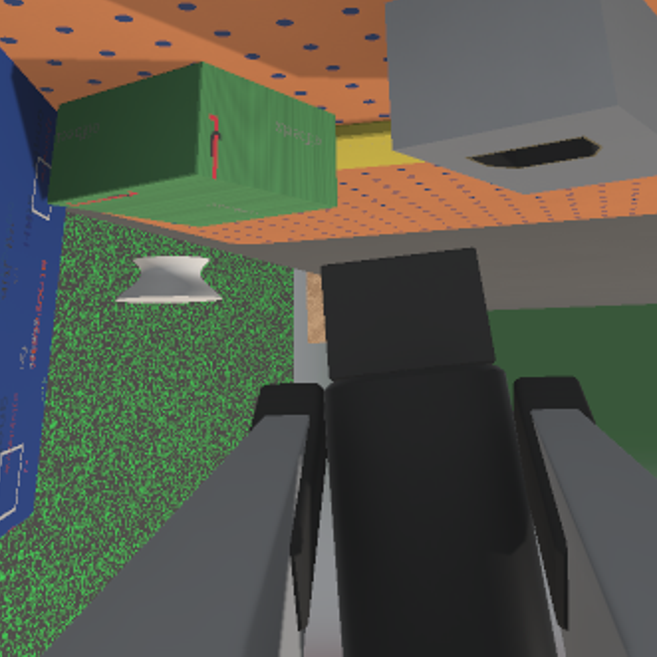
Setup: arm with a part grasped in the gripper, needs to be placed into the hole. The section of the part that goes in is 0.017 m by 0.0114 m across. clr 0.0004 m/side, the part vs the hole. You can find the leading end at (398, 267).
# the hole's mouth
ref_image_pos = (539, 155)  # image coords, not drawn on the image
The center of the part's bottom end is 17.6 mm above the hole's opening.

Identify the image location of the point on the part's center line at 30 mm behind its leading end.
(439, 581)

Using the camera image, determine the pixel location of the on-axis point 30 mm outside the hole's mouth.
(566, 371)

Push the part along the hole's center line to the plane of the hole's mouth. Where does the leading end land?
(391, 120)

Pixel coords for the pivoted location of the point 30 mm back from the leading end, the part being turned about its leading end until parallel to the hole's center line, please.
(414, 574)

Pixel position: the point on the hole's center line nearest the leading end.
(554, 276)

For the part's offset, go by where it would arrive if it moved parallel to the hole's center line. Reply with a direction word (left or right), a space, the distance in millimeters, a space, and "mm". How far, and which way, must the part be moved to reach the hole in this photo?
right 19.3 mm

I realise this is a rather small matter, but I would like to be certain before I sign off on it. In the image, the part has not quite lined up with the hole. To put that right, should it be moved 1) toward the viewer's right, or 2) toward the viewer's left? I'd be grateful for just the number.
1

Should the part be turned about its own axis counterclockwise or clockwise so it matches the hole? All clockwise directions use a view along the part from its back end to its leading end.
counterclockwise

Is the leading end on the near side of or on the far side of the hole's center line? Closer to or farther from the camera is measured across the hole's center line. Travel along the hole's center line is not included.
near side

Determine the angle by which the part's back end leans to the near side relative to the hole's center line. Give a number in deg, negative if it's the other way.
7

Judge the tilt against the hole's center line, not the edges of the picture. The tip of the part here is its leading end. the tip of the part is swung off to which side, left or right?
left

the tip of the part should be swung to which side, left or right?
right

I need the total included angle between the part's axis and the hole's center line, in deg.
8°
